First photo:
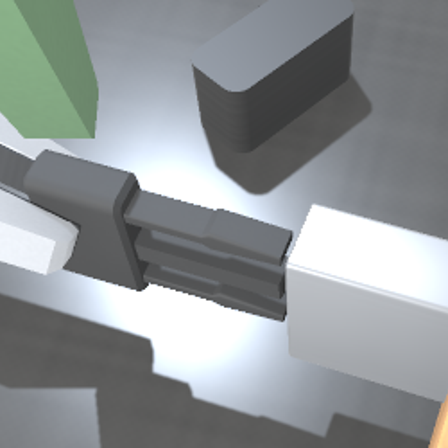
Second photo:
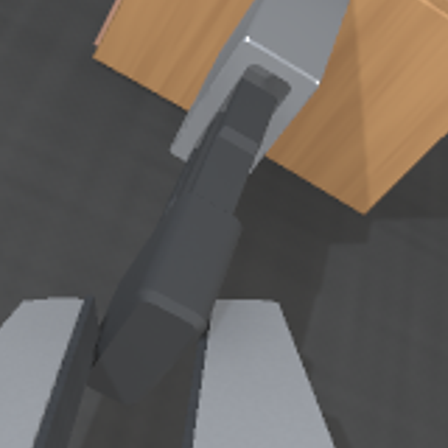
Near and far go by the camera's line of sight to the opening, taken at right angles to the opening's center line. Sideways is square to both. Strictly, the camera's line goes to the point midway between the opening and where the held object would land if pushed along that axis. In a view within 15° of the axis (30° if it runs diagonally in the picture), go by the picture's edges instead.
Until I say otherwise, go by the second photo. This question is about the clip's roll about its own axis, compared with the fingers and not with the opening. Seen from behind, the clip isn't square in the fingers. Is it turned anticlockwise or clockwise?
clockwise
